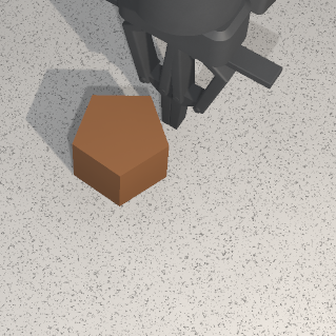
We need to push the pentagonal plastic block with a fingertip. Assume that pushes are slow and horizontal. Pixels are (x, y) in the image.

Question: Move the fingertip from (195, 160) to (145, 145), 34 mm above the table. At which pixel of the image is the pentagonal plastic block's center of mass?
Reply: (120, 147)

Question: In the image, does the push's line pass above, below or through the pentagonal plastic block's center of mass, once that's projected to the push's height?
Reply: Through it

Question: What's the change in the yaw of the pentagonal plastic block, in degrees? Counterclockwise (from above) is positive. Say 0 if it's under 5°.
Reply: 0
